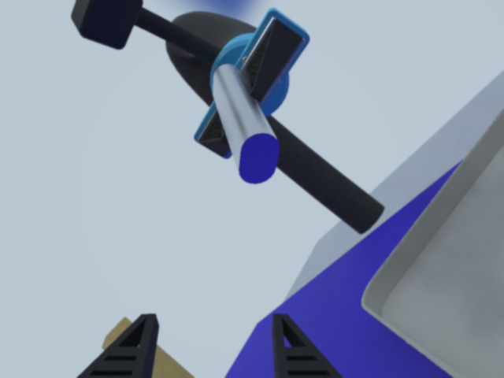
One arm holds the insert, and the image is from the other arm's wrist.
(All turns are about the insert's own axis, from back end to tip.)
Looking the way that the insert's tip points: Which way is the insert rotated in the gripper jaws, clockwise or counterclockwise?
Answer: Clockwise
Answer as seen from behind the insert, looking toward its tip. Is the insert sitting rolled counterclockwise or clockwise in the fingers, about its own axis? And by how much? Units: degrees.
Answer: Clockwise, 27 degrees
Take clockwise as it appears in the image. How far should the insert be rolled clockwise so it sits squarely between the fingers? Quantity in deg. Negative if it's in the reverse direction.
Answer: +27
